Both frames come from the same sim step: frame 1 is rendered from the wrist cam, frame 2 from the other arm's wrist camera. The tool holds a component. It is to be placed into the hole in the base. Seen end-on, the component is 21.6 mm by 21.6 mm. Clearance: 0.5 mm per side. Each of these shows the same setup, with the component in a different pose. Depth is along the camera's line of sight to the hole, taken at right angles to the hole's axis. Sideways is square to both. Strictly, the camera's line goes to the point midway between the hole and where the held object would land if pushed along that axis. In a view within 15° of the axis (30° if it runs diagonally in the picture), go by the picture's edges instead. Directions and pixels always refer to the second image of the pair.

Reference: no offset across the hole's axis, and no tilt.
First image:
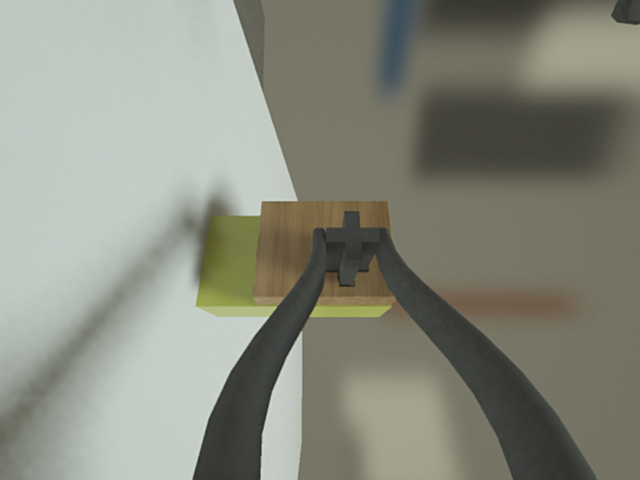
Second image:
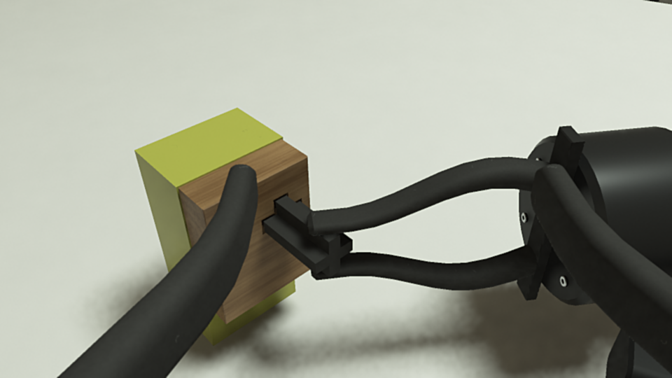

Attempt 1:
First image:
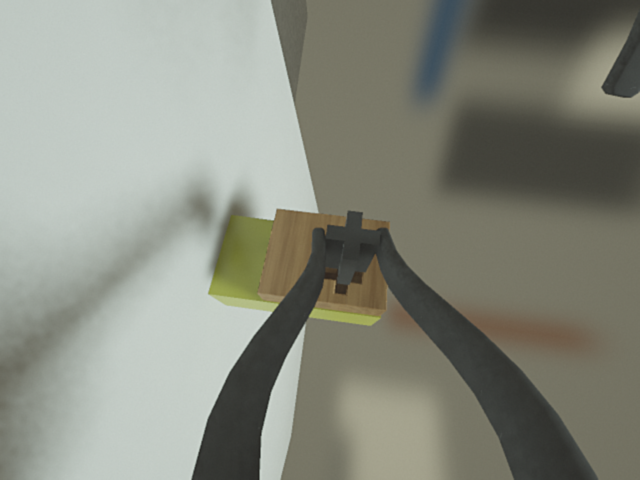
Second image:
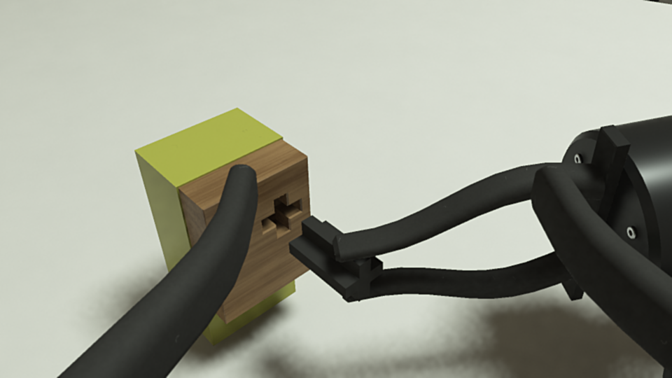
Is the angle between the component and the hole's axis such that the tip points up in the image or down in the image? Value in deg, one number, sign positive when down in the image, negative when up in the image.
0.1

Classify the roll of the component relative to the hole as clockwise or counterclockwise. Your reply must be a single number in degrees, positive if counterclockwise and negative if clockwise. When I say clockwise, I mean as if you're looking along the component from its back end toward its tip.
0.0

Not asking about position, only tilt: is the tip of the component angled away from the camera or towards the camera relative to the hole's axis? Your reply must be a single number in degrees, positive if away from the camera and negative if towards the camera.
0.0
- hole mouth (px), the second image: (282, 216)
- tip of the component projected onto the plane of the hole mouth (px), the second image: (282, 216)
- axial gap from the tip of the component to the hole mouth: 19 mm

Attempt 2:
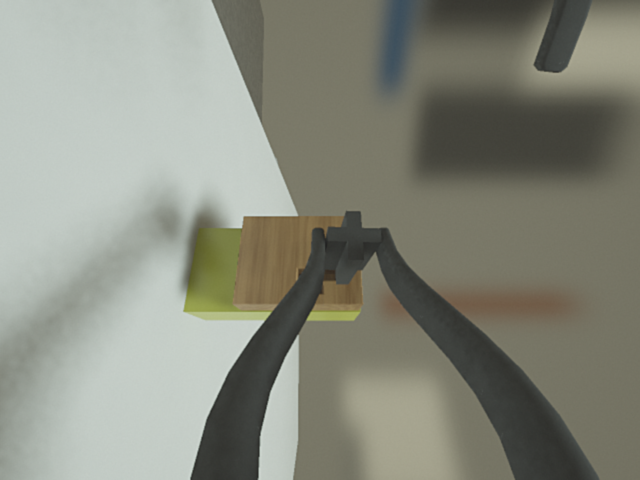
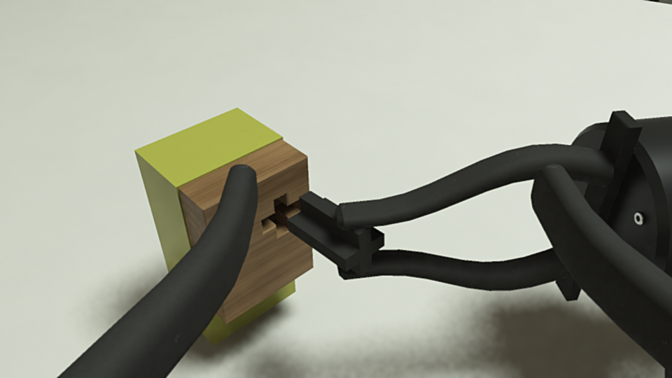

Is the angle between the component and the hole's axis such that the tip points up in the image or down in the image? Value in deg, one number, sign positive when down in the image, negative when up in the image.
2.4

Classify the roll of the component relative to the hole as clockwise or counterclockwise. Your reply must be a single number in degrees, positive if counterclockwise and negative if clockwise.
0.0

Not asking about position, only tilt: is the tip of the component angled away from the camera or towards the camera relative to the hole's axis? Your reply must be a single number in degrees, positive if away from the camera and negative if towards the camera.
3.7

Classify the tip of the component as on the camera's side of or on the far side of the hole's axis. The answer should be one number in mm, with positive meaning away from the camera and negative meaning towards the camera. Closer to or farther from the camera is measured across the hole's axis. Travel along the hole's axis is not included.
-11
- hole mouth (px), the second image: (282, 216)
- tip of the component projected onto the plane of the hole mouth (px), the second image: (280, 194)
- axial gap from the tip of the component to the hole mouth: 19 mm

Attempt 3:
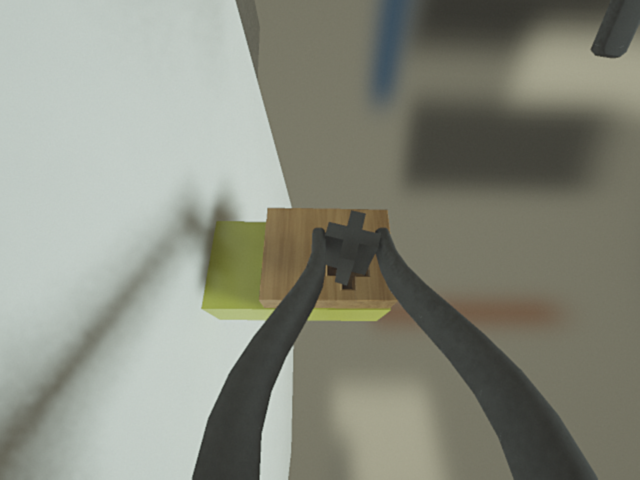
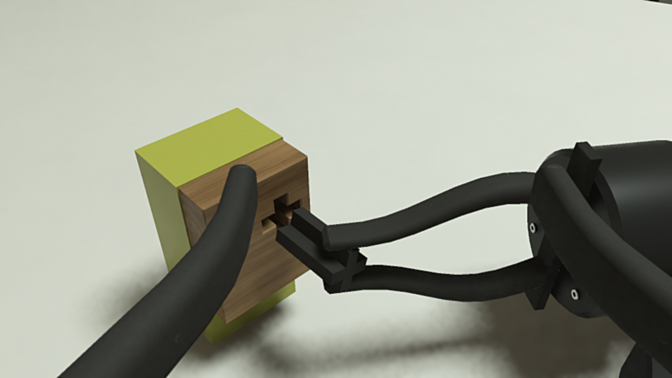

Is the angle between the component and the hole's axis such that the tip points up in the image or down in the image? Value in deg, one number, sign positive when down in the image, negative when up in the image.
0.0

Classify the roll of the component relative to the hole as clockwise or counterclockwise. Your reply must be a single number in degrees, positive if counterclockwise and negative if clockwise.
-14.9

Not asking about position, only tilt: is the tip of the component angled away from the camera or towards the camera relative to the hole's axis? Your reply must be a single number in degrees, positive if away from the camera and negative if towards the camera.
-2.4

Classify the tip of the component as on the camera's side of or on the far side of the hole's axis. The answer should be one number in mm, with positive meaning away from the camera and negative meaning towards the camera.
2
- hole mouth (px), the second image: (282, 216)
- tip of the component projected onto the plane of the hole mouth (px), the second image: (283, 219)
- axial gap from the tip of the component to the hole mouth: 8 mm
